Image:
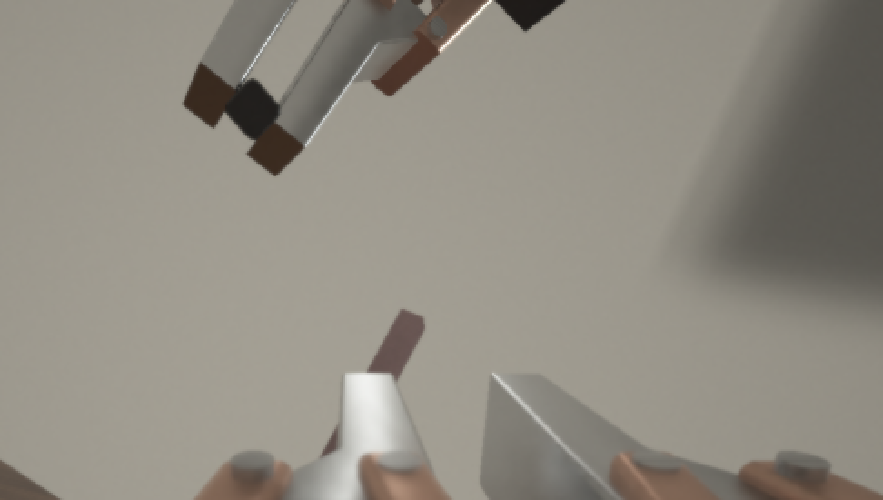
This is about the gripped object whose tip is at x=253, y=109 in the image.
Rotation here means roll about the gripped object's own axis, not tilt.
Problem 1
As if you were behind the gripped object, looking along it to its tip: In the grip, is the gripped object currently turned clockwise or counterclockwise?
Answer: counterclockwise
